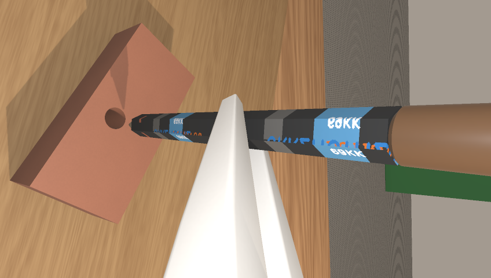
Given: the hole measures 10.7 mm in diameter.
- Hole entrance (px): [115, 118]
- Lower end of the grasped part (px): [129, 124]
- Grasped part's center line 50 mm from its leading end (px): [177, 126]
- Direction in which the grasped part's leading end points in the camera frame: [-0.64, -0.05, 0.77]
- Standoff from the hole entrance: 6.6 mm
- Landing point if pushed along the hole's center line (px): [122, 125]
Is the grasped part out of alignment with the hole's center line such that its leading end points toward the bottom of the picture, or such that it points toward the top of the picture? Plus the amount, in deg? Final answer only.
Up, 2°
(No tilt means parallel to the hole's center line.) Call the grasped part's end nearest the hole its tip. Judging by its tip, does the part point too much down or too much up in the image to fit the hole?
up
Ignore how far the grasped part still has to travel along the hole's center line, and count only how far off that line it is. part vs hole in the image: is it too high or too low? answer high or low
low
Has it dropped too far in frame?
Yes
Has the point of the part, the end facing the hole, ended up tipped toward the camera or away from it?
Away from it
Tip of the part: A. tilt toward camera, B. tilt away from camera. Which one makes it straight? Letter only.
A
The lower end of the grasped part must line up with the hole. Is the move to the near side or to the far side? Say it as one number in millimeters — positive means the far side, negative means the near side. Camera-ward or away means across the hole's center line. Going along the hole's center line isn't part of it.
-3.5
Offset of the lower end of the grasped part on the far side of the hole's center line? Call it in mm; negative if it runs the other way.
+3.5
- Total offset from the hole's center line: 5.1 mm
